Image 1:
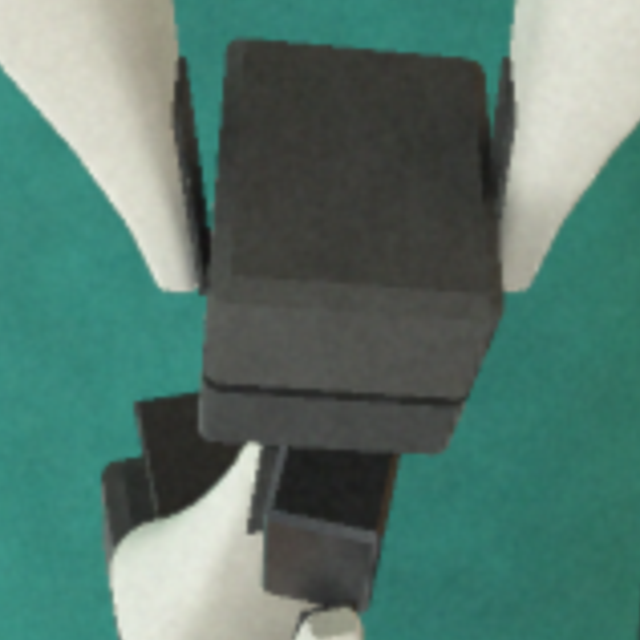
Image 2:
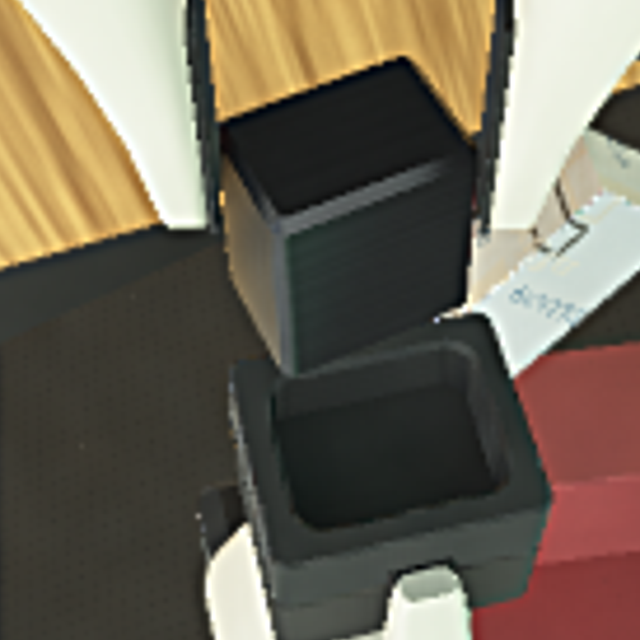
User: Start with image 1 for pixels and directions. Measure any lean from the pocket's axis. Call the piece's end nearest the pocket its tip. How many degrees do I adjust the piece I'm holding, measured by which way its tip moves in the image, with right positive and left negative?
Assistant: 3.9°
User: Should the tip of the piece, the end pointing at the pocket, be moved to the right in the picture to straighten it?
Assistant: Yes
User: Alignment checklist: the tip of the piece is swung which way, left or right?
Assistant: left
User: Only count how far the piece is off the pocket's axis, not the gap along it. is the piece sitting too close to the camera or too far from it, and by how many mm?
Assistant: too close to the camera, 2.4 mm
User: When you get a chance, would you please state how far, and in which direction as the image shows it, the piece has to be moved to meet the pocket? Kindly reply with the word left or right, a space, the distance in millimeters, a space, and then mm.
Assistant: left 4.5 mm
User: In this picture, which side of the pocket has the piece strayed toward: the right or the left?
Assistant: It has strayed toward the right.
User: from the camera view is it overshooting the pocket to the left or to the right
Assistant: to the right
